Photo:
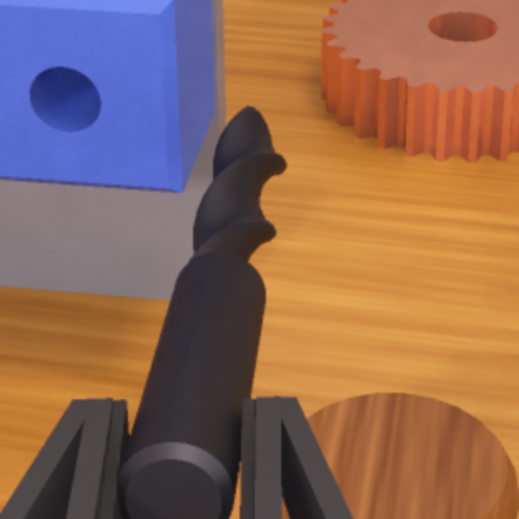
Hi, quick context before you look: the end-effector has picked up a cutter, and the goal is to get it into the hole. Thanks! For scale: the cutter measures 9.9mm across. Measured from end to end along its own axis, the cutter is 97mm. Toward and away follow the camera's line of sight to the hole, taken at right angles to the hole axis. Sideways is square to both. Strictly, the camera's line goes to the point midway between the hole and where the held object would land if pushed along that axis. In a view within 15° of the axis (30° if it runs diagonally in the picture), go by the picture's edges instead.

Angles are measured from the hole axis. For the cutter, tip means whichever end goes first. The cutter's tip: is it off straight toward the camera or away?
Away, by 13°.

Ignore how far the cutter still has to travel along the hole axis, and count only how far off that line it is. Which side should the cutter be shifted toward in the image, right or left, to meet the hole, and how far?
Left, 26.2 mm
